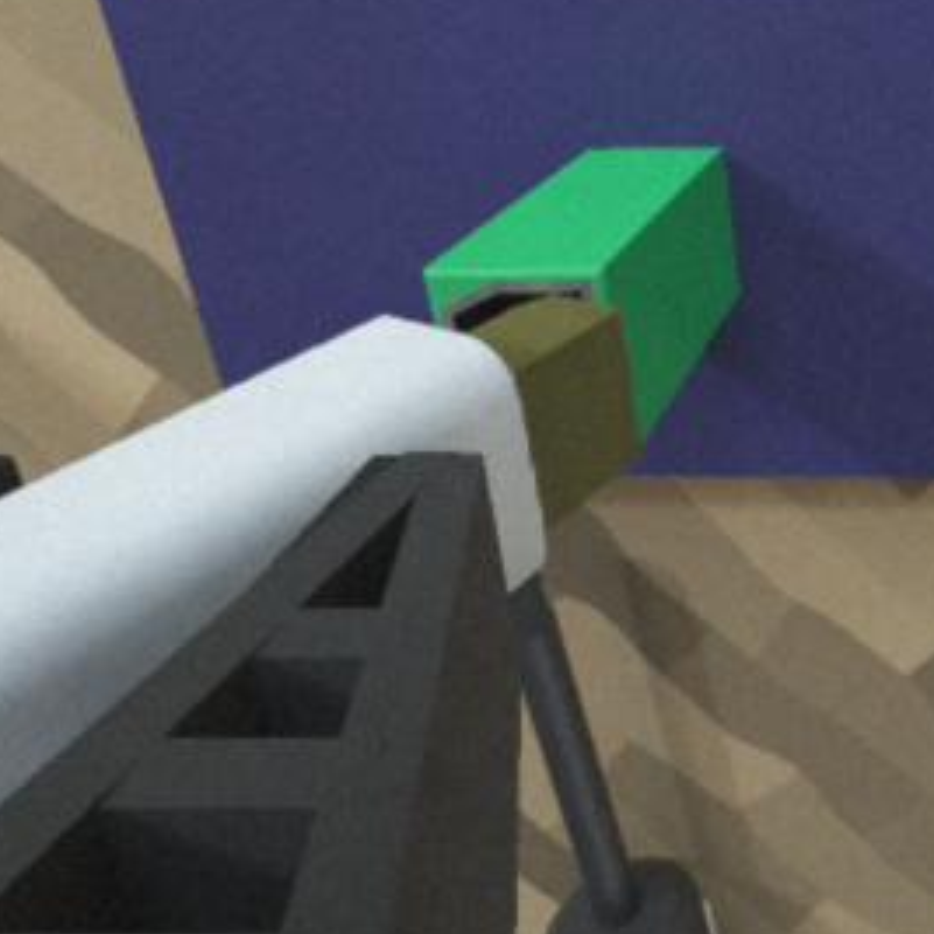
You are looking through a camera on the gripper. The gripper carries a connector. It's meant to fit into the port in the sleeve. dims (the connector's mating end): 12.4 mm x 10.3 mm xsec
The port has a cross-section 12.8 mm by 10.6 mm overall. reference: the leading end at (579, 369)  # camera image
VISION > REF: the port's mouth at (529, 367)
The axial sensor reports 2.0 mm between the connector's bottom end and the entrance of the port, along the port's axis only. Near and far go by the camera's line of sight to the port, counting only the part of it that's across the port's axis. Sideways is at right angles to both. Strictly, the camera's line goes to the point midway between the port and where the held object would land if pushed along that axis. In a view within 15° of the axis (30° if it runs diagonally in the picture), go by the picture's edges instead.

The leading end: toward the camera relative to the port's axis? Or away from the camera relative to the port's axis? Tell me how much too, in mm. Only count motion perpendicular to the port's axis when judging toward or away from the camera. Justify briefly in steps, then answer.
Leading end at (579, 369), port at (529, 367)
Gap along the axis ≈ 2.0 mm
Pushed straight in, it lands at (589, 358)
Its miss has a component of 44.2 px toward the camera
Scale that way ≈ 11.0 px/mm
Offset = 44.2 / 11.0 = 4.0 mm
So: toward, 4.0 mm

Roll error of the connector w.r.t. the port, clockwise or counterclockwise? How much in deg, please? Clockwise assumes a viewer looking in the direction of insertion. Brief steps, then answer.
Across its leading end, its midline runs from (566, 295) to (591, 440)
Matched to the port, that would run from (564, 294) to (593, 440)
So it's rolled about 2° clockwise
So: clockwise, 2 deg

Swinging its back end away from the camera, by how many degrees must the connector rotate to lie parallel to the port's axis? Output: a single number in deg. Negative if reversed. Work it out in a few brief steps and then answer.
If it were straight, the connector would be seen about 35° from end-on
It's seen about 51° from end-on
Its back end leans 51 - 35 = 16° away from the camera, so its leading end points toward the camera
So: -16

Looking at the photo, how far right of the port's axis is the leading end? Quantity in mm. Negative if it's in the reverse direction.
+2.9

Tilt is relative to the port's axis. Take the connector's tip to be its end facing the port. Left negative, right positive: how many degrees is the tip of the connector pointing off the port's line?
13°
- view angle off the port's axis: 36 deg
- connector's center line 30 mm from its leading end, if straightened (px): (350, 638)
